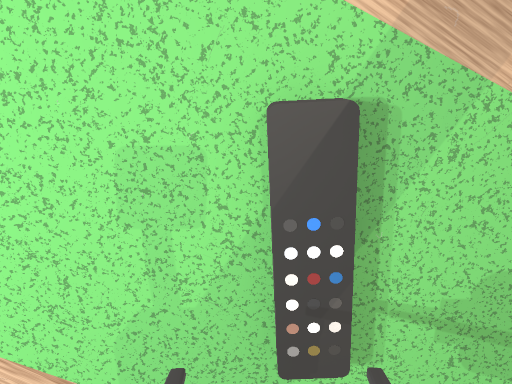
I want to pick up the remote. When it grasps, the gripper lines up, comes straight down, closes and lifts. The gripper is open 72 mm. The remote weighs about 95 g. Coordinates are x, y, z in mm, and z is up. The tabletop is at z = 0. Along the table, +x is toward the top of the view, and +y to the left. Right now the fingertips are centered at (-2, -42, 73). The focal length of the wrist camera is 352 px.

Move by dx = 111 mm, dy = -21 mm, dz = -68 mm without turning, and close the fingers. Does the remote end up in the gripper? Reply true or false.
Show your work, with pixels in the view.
Open fingertips: (242, 79) and (391, 78)
Their height above the table: 5 mm
Way in: clear.
Between the pads: nothing. They close 6 mm to the side of it.
Answer: false
